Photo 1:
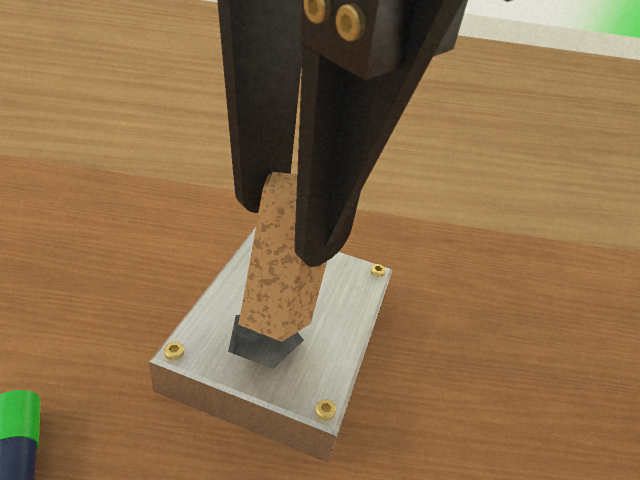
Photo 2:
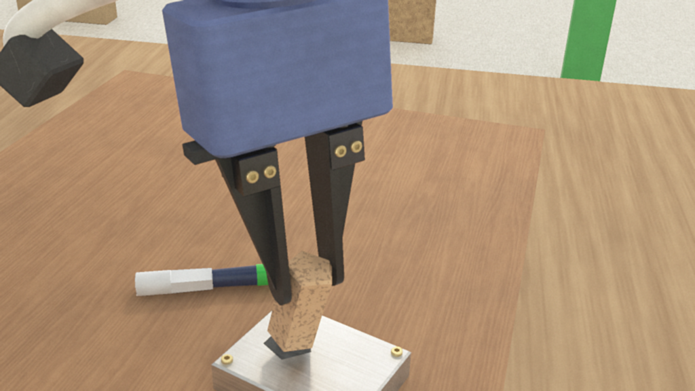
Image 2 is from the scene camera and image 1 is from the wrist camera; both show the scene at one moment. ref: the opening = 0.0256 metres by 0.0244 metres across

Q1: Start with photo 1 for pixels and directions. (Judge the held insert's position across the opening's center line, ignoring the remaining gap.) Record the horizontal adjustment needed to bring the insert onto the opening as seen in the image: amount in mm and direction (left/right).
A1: 2 mm left

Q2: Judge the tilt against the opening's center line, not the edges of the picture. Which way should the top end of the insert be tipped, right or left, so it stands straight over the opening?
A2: It should be tipped left.

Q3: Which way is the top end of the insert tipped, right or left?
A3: It's tipped right.

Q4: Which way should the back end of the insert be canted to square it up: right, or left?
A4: It should be canted left.

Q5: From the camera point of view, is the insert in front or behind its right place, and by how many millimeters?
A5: Behind, 2 mm

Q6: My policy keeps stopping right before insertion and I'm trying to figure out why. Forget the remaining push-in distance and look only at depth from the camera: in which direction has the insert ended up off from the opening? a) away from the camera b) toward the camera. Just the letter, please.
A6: a

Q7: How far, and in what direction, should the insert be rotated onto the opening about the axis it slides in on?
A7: 2 degrees counterclockwise

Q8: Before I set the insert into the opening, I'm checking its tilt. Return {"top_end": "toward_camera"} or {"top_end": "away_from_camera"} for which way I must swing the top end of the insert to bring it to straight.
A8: {"top_end": "toward_camera"}
